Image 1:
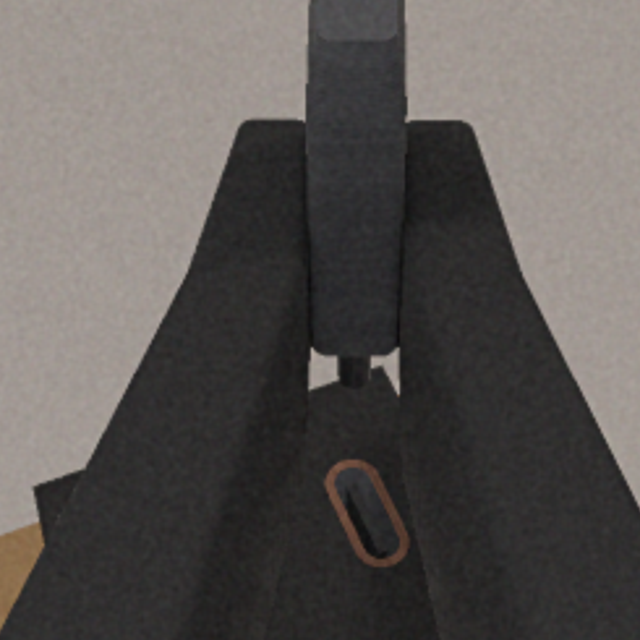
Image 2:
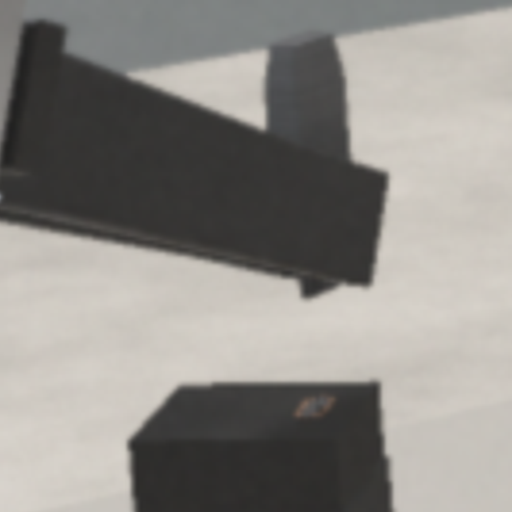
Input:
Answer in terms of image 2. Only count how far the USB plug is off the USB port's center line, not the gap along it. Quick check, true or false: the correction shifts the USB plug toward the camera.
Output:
True

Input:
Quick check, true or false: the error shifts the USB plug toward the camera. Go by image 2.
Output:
False

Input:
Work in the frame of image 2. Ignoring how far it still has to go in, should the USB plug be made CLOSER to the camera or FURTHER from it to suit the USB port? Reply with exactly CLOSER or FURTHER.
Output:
CLOSER

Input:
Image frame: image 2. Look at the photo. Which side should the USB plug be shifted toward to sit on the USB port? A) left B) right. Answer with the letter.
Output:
A

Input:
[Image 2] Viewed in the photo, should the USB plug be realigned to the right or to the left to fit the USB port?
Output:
Left

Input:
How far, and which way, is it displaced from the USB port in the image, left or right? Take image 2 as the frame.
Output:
2.1 mm right
